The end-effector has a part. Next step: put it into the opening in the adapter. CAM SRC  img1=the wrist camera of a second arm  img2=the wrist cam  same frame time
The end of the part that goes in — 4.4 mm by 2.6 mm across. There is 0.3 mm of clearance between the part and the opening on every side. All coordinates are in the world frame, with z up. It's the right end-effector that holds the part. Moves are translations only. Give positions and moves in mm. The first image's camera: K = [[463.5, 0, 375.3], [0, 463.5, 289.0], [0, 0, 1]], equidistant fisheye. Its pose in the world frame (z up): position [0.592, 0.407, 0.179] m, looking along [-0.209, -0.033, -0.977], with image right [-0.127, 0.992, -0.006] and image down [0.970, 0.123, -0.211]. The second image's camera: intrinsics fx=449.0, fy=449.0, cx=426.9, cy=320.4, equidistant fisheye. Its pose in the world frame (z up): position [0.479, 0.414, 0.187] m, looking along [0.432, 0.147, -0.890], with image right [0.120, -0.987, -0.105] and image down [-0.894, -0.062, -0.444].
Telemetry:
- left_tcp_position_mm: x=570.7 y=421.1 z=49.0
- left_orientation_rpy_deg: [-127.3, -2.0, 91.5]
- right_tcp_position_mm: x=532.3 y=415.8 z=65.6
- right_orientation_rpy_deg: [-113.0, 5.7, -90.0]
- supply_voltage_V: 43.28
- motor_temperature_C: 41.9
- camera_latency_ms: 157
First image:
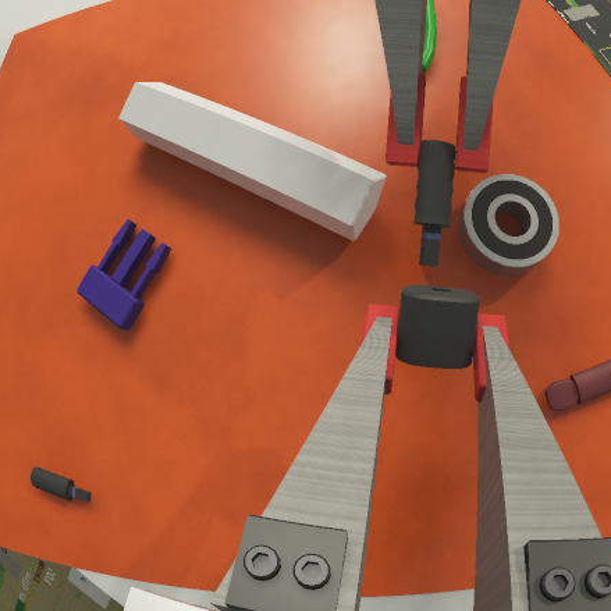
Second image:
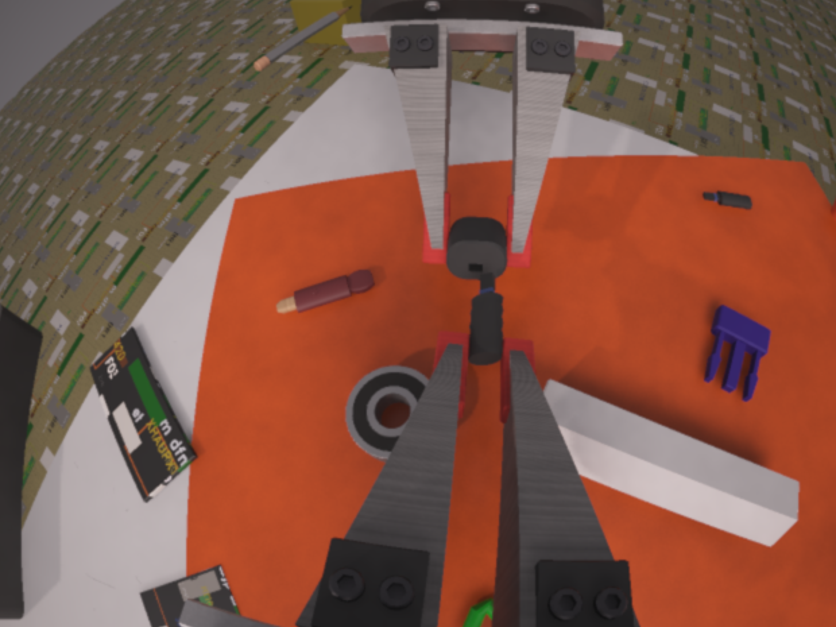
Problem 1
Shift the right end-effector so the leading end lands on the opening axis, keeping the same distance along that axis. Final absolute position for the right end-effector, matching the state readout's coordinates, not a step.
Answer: x=531.7 y=420.0 z=64.6

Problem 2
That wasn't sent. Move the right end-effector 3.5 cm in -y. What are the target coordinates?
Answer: x=532.3 y=380.8 z=65.6
